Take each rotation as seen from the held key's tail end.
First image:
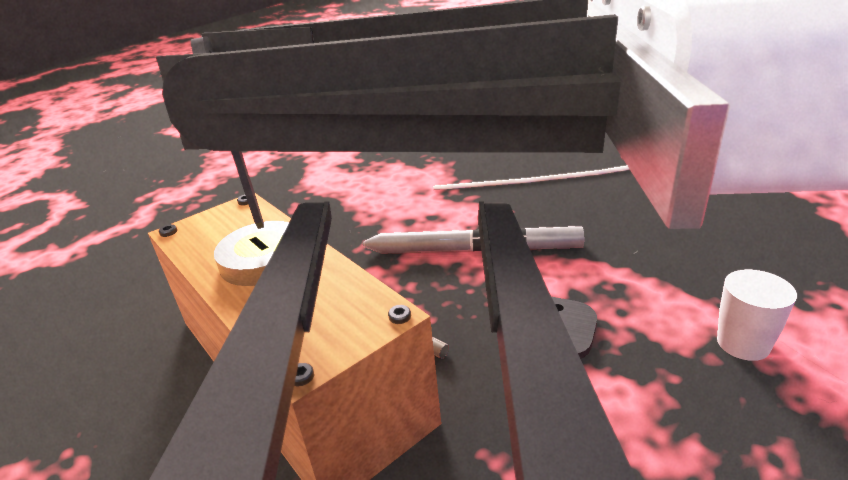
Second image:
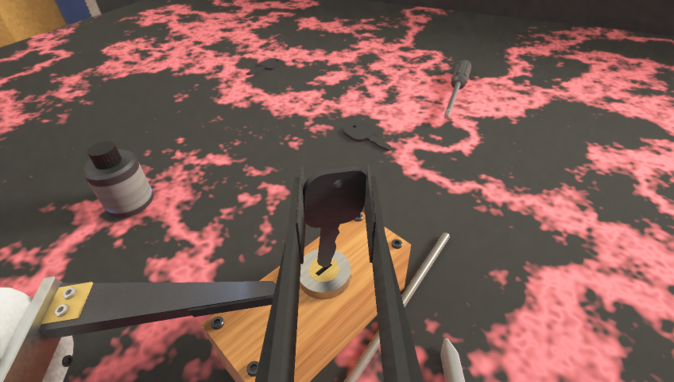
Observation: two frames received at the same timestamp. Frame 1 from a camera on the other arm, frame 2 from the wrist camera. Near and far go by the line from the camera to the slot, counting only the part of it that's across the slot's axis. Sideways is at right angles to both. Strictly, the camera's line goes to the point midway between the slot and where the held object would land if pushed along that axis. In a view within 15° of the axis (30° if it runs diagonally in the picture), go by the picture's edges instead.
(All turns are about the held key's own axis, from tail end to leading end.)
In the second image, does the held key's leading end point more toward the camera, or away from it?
away

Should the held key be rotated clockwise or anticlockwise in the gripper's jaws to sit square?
clockwise

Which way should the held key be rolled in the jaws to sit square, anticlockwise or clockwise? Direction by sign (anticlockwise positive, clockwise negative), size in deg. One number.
-21
